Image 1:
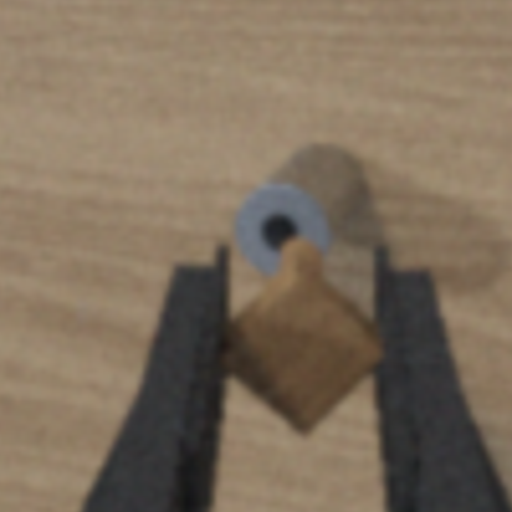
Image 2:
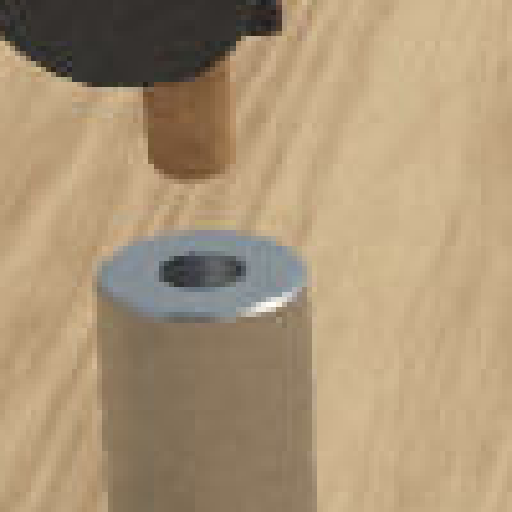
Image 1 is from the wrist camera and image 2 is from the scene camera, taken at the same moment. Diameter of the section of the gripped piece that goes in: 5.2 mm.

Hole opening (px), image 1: (280, 233)
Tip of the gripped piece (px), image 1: (301, 257)
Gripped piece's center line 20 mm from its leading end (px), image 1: (300, 316)
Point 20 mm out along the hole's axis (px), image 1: (232, 283)
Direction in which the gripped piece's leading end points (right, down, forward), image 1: [0.04, -0.16, 0.99]
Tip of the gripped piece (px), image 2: (192, 158)
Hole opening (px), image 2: (202, 270)
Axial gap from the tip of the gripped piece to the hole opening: 10.4 mm
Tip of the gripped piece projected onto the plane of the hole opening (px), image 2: (199, 310)
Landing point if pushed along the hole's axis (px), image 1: (322, 232)

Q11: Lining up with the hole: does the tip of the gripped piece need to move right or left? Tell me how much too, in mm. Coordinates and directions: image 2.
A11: Right, 0.3 mm

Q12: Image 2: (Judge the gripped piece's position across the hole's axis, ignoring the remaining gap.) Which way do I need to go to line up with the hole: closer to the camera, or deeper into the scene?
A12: Deeper into the scene.

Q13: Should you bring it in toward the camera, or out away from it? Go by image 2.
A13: Out away from it

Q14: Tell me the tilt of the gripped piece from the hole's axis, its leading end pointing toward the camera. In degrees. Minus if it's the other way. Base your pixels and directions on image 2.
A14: -15

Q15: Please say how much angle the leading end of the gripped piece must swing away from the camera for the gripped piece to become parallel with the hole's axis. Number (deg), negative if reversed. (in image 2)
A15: -15
